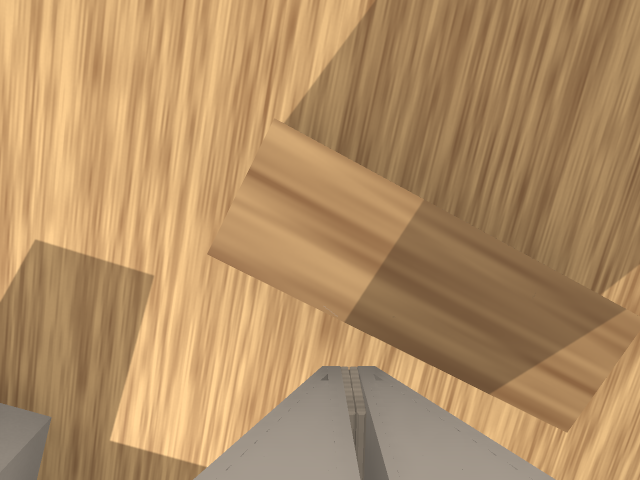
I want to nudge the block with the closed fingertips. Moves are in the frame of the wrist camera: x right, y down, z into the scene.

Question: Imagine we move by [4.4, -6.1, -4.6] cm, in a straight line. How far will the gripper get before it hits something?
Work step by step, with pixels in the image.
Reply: Path of the gripper's tip: [348, 397] to [629, 119]
Height above the table: 2.6 cm to 5.9 cm
After 0.9 cm, a finger hits the block at [409, 354].
Answer: About 0.9 cm

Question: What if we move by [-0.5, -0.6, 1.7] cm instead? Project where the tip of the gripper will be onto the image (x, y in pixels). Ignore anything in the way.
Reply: [327, 358]

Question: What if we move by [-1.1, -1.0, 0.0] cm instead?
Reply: [305, 359]

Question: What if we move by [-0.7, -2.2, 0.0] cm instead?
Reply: [323, 312]
